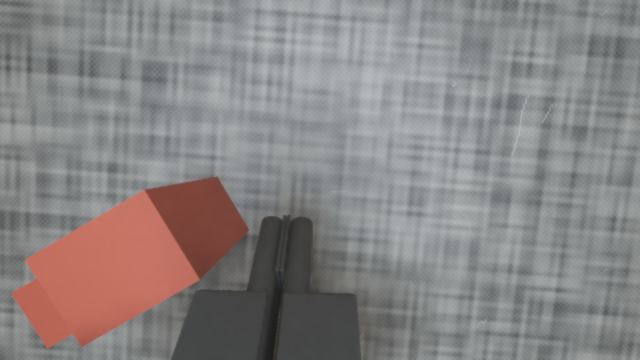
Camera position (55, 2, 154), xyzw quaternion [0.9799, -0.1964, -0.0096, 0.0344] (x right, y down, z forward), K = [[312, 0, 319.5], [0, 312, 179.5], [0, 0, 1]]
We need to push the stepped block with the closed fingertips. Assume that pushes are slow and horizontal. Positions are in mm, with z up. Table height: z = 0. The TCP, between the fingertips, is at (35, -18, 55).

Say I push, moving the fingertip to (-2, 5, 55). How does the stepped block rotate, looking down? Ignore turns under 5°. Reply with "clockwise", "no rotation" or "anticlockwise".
anticlockwise

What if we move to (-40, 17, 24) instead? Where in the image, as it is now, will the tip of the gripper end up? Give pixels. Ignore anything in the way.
(100, 212)

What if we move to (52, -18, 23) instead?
(334, 202)

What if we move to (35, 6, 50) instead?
(263, 170)
